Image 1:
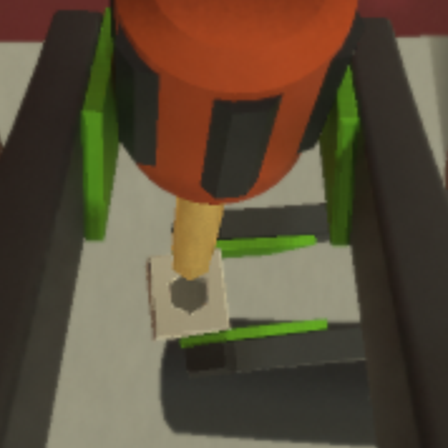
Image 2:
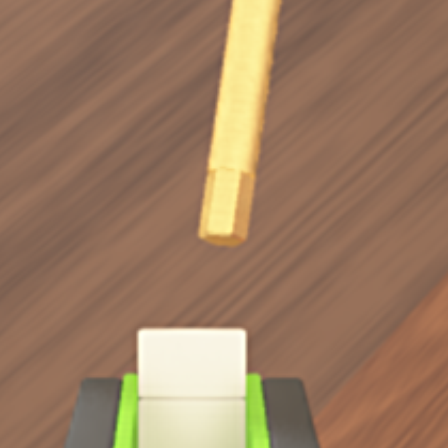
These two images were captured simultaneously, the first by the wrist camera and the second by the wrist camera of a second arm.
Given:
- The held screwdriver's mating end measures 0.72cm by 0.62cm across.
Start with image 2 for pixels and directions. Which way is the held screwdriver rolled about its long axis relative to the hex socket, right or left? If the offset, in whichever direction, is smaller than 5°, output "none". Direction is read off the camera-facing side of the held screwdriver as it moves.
Left

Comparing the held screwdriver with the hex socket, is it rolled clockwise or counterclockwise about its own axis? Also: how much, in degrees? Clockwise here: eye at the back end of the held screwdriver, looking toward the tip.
Clockwise, 9°

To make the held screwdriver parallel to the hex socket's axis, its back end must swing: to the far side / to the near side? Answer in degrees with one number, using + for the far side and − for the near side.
0

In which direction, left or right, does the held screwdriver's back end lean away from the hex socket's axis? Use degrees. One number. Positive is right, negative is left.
8

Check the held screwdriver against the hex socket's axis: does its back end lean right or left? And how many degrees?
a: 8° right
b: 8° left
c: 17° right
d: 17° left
a
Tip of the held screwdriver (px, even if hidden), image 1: (190, 261)
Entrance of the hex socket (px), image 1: (188, 292)
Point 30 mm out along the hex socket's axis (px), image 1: (198, 280)
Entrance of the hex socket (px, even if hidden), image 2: (191, 338)
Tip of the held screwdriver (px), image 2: (221, 240)
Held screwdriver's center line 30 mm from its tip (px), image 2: (249, 51)
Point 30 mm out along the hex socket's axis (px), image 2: (191, 142)
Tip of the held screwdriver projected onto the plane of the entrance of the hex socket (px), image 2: (222, 337)
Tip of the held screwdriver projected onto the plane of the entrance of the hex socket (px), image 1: (186, 268)
